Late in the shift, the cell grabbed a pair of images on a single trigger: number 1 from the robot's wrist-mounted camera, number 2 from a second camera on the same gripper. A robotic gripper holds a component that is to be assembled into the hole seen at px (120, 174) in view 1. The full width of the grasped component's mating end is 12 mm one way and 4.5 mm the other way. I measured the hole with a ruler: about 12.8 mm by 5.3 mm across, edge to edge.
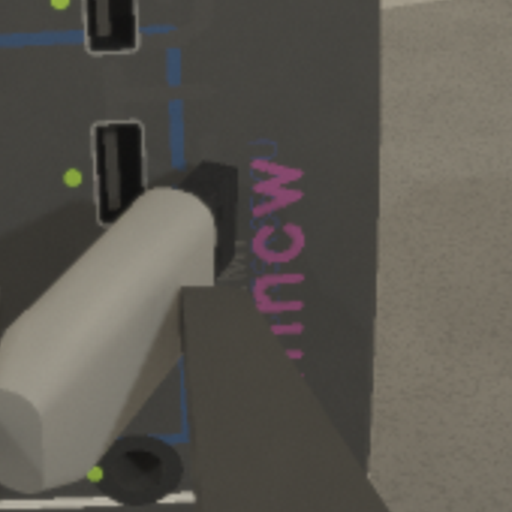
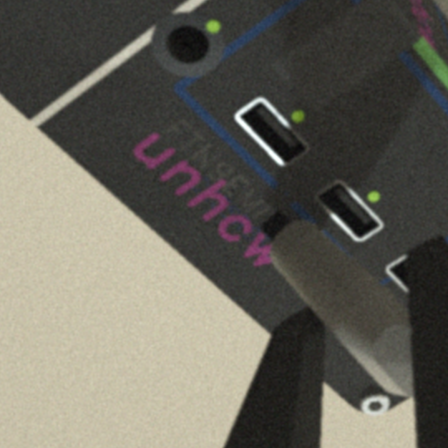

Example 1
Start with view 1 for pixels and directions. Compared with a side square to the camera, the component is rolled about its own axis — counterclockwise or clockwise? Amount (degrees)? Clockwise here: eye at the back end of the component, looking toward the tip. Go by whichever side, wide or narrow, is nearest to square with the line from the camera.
counterclockwise, 33 degrees
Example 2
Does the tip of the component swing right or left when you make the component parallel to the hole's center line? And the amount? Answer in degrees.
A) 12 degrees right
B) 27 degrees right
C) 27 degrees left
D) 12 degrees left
C
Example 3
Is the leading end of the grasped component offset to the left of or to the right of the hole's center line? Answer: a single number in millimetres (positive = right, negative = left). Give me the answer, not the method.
11
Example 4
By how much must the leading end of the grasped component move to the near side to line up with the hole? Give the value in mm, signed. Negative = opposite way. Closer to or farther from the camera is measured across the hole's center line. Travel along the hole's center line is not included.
4
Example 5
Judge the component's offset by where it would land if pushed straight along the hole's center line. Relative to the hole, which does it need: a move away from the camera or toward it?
toward
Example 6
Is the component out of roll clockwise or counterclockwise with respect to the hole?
clockwise
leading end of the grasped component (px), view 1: (219, 208)
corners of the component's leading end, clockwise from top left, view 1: (202, 158), (239, 166), (235, 257), (199, 249)
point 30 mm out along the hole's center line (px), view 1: (124, 308)
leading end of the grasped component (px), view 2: (288, 240)
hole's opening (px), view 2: (349, 211)
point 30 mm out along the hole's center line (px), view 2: (359, 336)
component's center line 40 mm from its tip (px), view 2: (384, 338)
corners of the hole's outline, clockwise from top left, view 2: (316, 196), (339, 181), (381, 225), (359, 240)
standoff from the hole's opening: 3 mm
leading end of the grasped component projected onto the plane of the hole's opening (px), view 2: (288, 230)
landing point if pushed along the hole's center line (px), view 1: (217, 197)
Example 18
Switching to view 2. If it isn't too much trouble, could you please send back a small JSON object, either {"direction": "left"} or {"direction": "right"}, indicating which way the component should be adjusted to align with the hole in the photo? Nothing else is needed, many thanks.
{"direction": "right"}
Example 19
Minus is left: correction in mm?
11 mm
